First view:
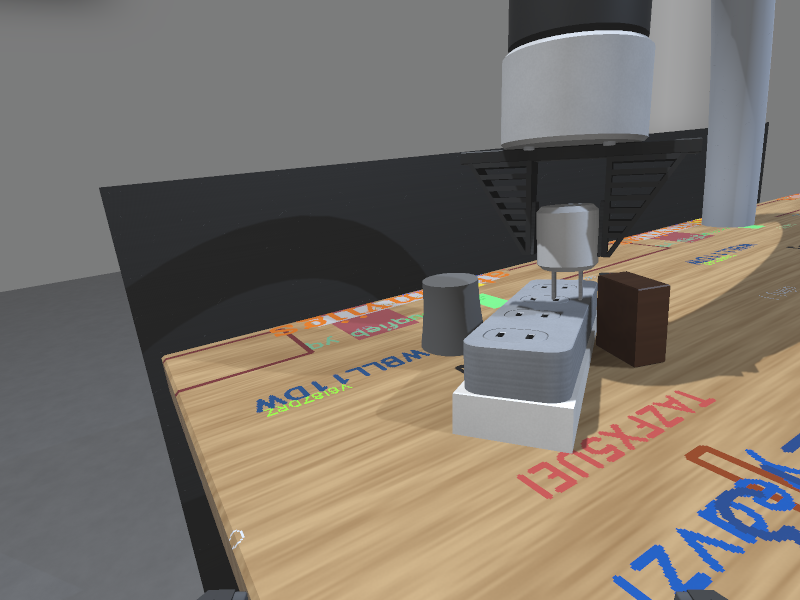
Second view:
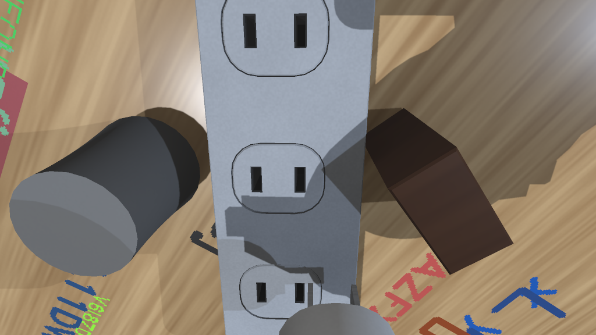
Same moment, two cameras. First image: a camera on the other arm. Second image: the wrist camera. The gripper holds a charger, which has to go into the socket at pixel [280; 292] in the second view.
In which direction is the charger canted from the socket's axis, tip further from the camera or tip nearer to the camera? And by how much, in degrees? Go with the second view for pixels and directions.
nearer, 3°
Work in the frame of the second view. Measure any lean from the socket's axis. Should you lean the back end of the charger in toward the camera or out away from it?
toward
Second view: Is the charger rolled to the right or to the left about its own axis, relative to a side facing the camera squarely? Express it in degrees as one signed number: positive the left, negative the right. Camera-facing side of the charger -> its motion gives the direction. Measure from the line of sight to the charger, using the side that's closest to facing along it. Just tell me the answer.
-6
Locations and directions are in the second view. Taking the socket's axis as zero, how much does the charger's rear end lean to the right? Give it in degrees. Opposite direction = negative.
-1
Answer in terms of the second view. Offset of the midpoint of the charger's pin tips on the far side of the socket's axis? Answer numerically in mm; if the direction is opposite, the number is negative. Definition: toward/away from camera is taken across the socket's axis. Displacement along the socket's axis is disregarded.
-7.1
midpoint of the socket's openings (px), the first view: (532, 314)
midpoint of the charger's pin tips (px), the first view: (567, 298)
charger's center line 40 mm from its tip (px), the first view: (566, 218)
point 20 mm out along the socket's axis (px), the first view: (532, 275)
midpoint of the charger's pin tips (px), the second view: (331, 291)
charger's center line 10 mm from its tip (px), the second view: (333, 318)
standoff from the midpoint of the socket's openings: 7.4 mm
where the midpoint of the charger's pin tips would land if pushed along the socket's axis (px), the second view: (329, 275)
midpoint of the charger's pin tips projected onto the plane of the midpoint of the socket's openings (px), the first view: (567, 313)
